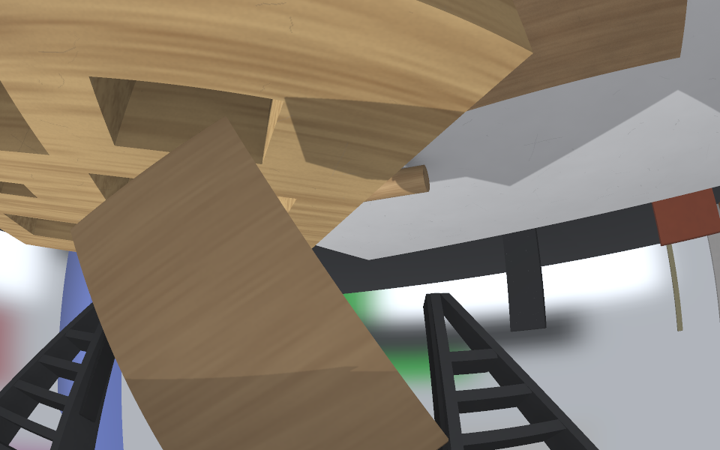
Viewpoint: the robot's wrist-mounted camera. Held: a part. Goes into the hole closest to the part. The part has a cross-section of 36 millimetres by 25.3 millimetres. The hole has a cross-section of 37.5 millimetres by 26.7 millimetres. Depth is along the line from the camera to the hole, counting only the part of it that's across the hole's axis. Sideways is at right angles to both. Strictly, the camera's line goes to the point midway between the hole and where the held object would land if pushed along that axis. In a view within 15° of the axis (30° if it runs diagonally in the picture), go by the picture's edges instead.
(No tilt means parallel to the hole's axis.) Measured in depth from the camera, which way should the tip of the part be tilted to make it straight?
Toward the camera
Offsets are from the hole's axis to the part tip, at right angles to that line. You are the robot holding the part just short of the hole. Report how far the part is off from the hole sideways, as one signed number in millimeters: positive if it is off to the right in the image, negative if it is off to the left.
+0.7 mm
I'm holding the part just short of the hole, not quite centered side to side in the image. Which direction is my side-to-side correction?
Leftward.
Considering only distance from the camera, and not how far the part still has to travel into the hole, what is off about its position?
It is too far from the camera
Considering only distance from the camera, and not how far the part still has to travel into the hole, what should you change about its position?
Move it closer to the camera
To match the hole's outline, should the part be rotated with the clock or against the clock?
with
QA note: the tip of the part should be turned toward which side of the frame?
Right
